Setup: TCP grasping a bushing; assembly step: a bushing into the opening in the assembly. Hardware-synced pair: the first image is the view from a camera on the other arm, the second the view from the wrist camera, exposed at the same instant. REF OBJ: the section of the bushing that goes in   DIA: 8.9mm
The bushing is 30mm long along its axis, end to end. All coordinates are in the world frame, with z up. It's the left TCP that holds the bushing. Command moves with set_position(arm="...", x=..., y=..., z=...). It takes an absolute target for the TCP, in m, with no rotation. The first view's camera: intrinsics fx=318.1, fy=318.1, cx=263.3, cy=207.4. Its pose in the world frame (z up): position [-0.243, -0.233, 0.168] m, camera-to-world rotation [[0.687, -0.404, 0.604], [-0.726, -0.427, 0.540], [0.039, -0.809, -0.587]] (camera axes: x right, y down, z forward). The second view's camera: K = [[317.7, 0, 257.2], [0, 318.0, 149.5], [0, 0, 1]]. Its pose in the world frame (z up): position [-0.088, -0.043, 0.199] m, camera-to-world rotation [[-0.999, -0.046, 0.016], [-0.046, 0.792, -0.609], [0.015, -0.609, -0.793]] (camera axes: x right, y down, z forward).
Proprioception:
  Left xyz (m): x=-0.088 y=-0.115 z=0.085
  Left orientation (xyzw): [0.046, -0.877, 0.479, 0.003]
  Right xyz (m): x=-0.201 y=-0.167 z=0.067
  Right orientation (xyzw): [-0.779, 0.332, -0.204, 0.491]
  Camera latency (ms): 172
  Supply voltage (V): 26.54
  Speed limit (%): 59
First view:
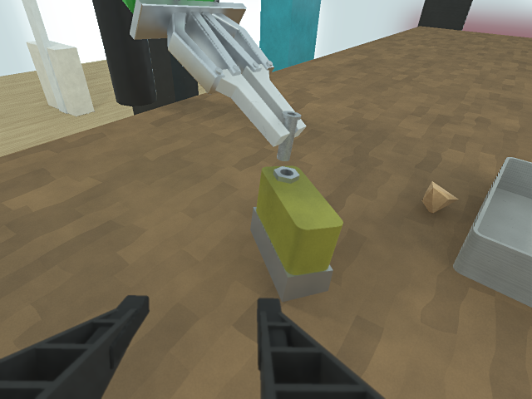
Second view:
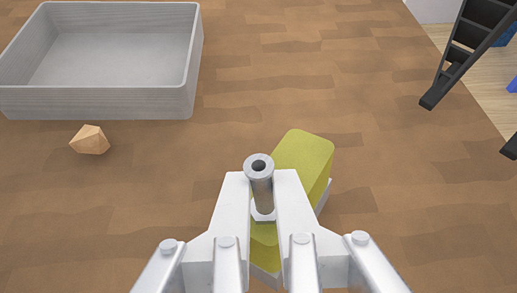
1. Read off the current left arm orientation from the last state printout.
[0.046, -0.877, 0.479, 0.003]
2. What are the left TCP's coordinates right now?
x=-0.088 y=-0.115 z=0.085
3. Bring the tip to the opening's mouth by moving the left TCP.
set_position(arm="left", x=-0.088, y=-0.119, z=0.076)
